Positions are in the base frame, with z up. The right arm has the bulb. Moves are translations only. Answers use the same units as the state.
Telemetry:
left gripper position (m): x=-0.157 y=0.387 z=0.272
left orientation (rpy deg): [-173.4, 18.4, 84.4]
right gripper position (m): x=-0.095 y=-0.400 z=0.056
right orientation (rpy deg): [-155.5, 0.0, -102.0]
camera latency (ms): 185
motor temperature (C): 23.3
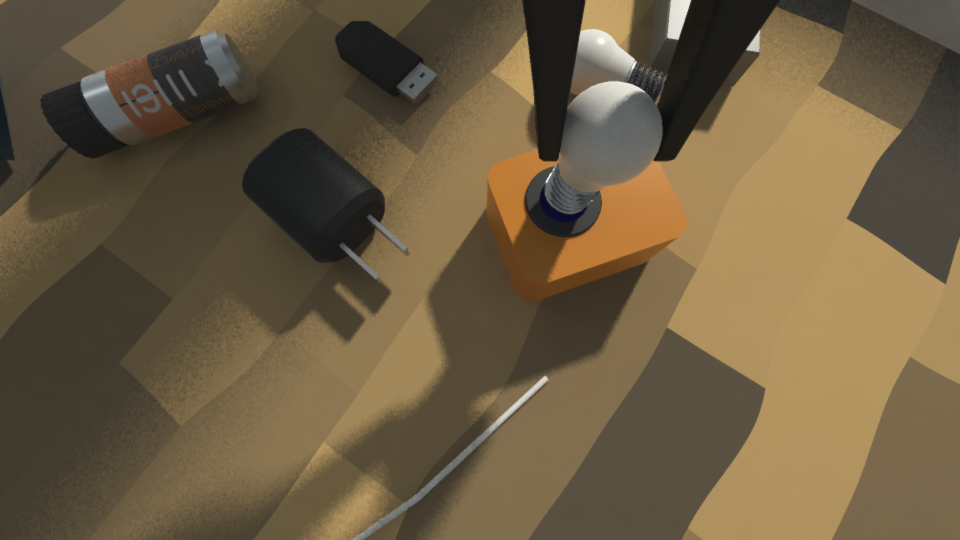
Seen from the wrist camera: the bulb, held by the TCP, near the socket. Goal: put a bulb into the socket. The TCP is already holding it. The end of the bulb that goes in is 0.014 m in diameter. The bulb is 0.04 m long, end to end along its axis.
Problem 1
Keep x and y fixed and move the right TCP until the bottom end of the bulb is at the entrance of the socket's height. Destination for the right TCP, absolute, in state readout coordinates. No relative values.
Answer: x=-0.095 y=-0.400 z=0.052

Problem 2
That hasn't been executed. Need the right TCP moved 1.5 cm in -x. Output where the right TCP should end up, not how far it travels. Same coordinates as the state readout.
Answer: x=-0.110 y=-0.400 z=0.056

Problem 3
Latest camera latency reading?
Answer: 185 ms
